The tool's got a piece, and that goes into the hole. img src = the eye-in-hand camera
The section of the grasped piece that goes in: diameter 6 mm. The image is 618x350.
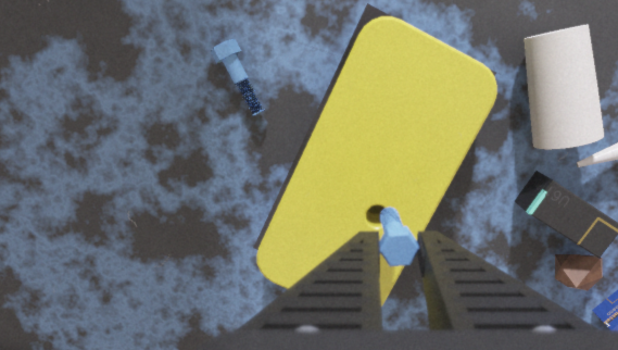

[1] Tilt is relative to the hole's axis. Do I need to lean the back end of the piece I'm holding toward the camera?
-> Yes.
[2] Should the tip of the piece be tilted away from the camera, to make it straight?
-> Yes
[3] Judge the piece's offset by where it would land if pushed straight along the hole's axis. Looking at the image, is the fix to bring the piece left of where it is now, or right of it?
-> The fix is to bring it left.
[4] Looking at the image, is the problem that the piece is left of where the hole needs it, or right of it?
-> It's right of it.
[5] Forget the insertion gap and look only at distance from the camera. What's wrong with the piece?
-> Too close to the camera.
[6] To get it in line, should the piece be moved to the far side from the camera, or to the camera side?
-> To the far side from the camera, 1 mm.
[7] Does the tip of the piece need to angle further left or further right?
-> Further right
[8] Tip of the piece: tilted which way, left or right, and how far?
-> 2° to the left
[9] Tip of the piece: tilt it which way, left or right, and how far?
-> 2° to the right
